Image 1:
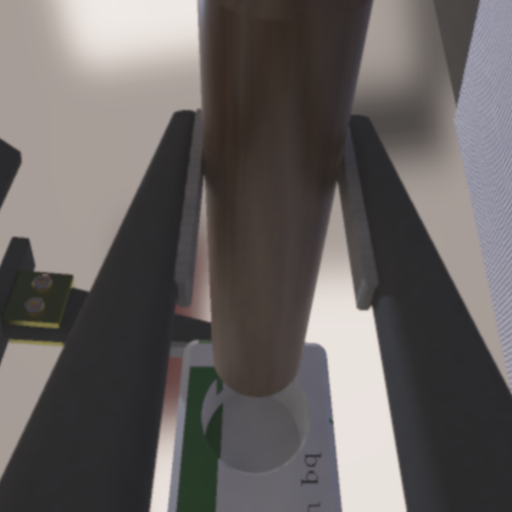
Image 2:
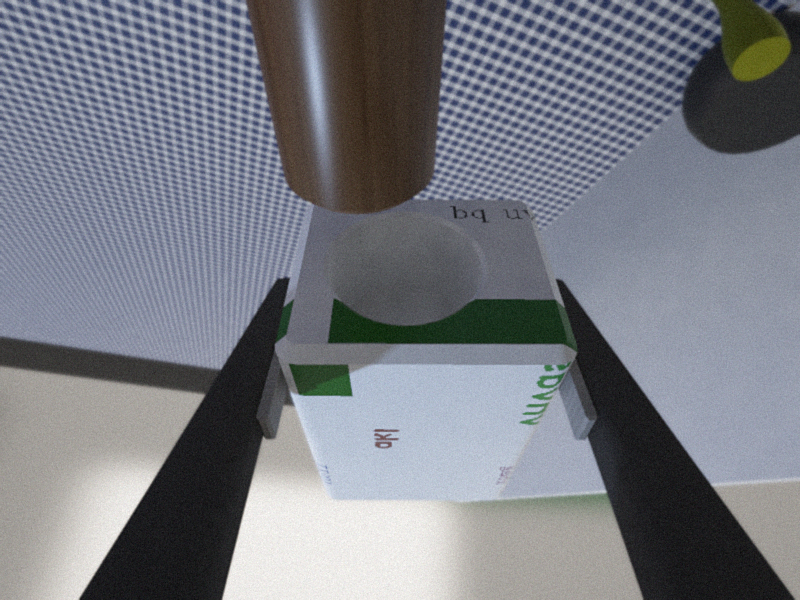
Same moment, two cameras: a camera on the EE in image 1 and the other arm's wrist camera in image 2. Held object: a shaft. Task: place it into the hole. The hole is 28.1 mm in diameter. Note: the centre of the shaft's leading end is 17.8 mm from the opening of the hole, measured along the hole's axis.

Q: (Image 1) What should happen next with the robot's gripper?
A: Move the shaft 7.0 mm toward the viewer. Then slide it straight in.
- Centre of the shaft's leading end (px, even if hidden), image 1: (256, 355)
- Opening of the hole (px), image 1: (254, 412)
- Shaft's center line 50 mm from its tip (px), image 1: (266, 232)
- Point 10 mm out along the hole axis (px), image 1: (256, 396)
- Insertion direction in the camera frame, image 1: [-0.03, 0.73, 0.68]
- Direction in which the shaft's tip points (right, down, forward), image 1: [-0.03, 0.73, 0.68]
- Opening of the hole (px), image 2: (405, 261)
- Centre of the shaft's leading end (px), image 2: (360, 176)
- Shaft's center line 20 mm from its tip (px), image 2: (350, 29)
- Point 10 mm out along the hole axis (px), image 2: (406, 217)
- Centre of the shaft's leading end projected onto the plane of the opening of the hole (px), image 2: (366, 262)
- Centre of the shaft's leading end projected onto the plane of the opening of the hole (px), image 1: (254, 385)
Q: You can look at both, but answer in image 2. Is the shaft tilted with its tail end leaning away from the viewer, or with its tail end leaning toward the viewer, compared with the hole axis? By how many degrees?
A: 0 deg
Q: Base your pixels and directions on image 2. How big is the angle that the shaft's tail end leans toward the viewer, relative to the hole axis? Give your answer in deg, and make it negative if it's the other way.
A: 0
